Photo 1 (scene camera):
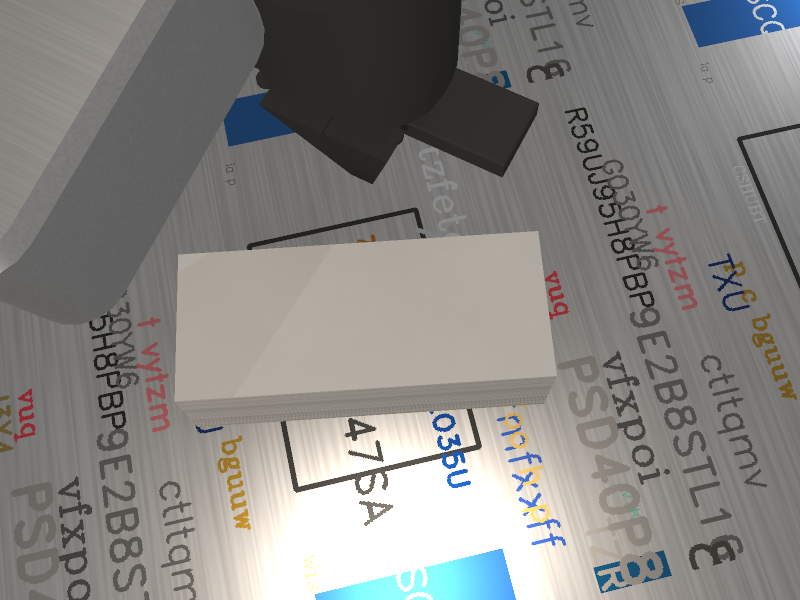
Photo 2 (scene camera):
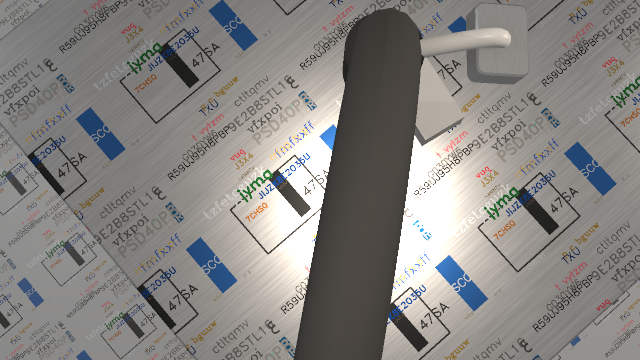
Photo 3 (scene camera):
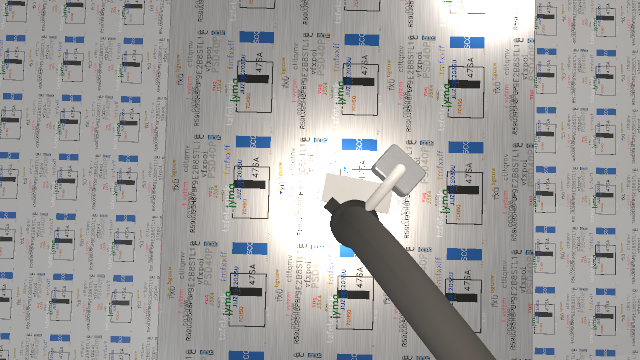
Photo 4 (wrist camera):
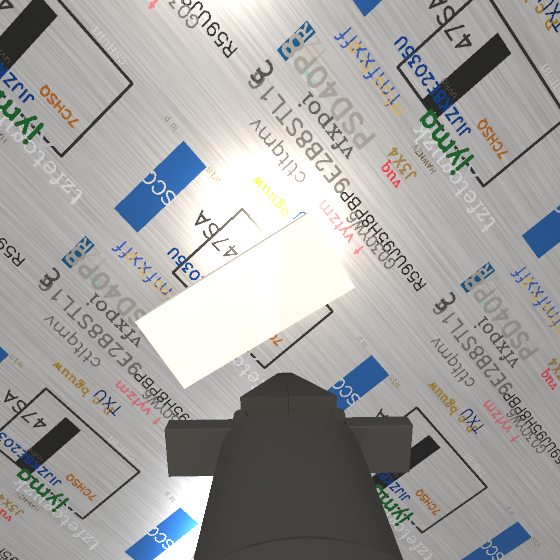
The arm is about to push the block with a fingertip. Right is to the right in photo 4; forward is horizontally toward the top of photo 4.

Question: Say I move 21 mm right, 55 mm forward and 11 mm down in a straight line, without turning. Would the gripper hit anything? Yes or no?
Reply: Yes
